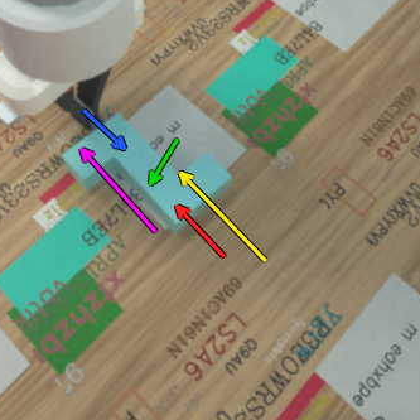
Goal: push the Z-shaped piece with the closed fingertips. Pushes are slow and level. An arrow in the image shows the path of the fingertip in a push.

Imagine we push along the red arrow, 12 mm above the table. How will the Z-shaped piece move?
It slides along with almost no turn.
